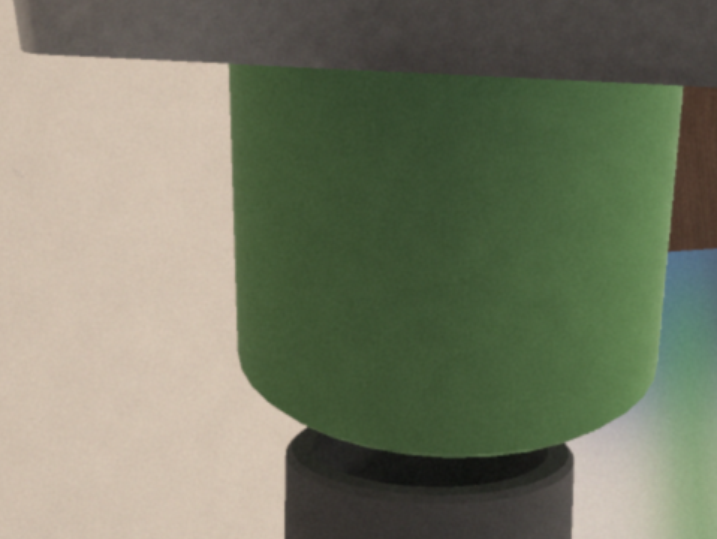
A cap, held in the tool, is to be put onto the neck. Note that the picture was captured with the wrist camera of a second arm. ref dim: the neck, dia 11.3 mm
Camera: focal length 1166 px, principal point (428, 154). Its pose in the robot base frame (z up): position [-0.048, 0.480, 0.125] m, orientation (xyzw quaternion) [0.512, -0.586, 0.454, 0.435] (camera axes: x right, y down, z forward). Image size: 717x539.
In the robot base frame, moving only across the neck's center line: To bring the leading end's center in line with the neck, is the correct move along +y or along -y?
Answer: +y
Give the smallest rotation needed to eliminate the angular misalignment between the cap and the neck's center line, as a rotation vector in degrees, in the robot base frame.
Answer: [2, 3, -14]
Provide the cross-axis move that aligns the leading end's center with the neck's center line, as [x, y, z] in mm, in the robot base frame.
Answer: [0.0, 1.6, -0.3]
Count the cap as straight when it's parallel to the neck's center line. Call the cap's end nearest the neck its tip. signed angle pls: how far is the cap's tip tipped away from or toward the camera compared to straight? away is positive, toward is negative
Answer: +14°
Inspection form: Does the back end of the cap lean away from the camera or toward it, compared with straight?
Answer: The back end leans 14° toward the camera.
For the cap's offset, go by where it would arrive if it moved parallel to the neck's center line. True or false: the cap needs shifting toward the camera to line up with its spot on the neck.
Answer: True
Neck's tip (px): (430, 445)
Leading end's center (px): (446, 346)
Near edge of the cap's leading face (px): (445, 461)
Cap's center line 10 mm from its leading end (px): (454, 109)
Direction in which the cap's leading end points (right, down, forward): [-0.02, 0.95, 0.31]
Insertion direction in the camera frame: [-0.02, 1.00, 0.07]
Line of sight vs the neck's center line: 72°
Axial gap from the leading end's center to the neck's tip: 4 mm
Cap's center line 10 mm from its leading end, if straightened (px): (453, 99)
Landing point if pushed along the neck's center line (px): (444, 434)
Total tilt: 14°
